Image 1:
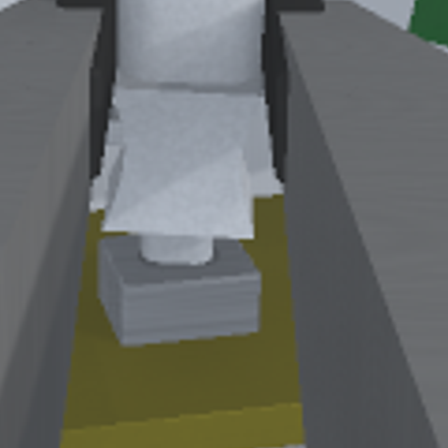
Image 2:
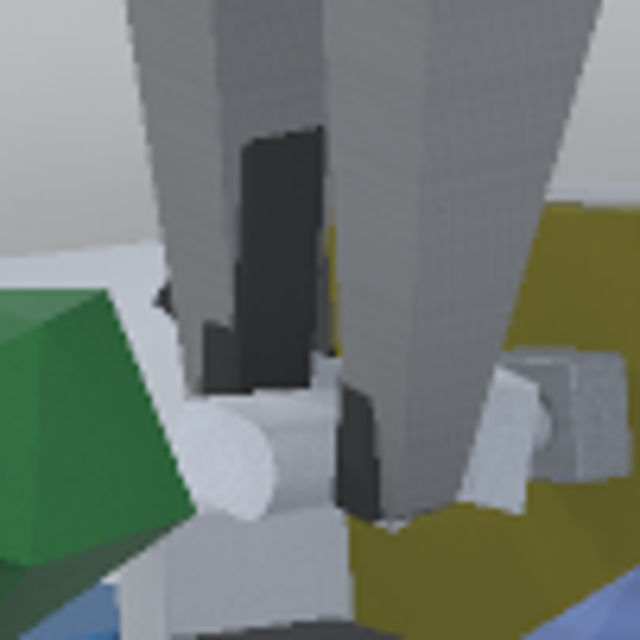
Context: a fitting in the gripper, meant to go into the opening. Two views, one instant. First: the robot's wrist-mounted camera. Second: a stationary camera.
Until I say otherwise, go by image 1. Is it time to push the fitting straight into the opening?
No. Turn the fitting 15° counterclockwise, as seen from its tail end. Then push it straight in.
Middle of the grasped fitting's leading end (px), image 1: (176, 252)
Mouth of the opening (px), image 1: (178, 255)
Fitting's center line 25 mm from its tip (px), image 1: (189, 27)
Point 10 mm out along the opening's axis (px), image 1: (181, 166)
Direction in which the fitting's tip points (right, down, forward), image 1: [-0.06, 0.95, 0.30]
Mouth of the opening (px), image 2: (527, 419)
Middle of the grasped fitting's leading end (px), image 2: (526, 420)
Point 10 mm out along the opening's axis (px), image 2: (446, 433)
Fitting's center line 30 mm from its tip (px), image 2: (275, 452)
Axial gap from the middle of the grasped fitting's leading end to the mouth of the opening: 0.3 mm
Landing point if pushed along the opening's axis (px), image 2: (529, 420)
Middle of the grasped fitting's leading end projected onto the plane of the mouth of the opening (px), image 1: (176, 255)

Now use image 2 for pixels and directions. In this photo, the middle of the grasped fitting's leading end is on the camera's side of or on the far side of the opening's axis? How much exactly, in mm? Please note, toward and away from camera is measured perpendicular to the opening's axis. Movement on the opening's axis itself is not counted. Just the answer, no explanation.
Camera's side, 0.3 mm
